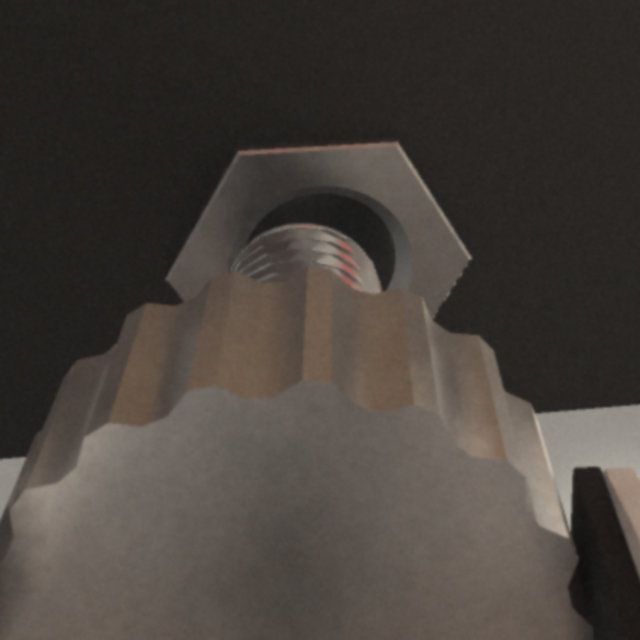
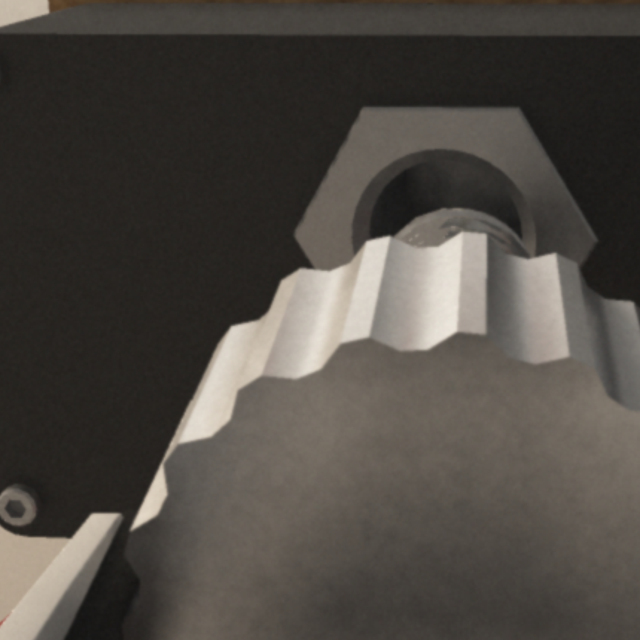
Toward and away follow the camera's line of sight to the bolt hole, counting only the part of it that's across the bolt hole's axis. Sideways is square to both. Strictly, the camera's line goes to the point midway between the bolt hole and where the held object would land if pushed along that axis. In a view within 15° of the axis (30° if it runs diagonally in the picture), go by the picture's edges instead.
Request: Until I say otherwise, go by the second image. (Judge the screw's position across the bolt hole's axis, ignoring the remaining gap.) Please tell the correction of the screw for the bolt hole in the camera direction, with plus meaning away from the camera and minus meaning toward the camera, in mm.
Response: -0.8 mm
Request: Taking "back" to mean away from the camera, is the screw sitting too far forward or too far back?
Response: too far back
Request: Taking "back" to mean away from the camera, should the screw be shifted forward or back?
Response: forward
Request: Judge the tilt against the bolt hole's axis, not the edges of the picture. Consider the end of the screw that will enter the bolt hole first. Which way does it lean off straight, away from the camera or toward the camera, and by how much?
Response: Toward the camera, 2°
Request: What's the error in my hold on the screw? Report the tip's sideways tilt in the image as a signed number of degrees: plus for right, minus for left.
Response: -7°
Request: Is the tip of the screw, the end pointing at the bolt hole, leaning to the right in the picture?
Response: No
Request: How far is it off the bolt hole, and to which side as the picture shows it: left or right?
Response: 3.8 mm to the right
